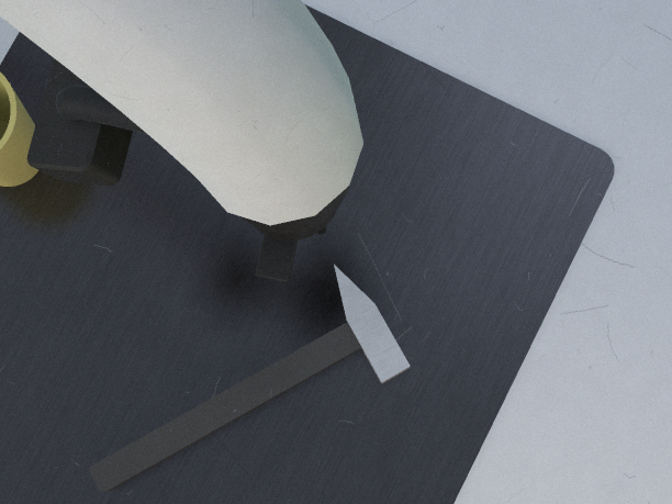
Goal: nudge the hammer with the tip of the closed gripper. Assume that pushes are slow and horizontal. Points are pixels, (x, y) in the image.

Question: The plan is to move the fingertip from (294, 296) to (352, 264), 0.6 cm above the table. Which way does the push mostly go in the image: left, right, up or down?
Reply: right

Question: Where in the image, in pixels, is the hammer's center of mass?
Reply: (351, 341)

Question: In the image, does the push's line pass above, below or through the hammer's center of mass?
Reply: Above it

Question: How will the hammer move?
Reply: It slides, and turns clockwise by about 20° (seen from above).
